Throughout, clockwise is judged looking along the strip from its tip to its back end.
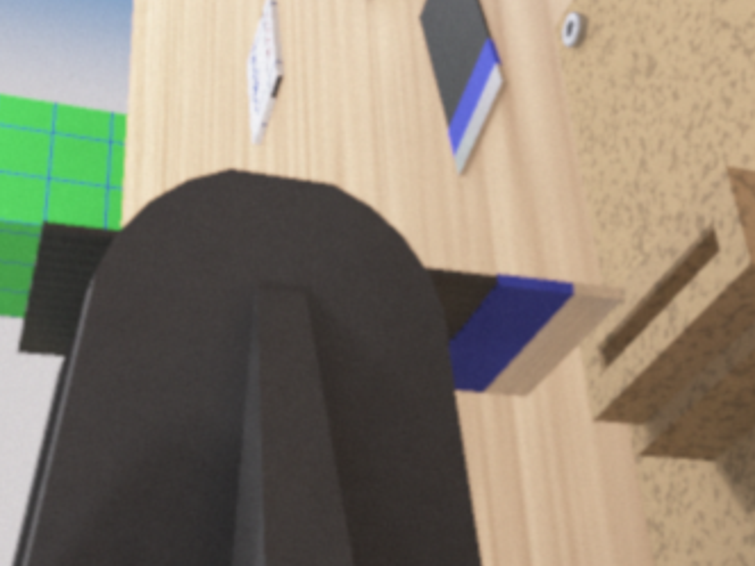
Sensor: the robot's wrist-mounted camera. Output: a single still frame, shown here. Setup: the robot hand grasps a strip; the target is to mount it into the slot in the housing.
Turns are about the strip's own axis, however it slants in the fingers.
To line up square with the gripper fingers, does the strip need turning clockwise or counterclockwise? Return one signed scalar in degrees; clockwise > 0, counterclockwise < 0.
-9
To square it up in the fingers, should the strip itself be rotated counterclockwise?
Yes
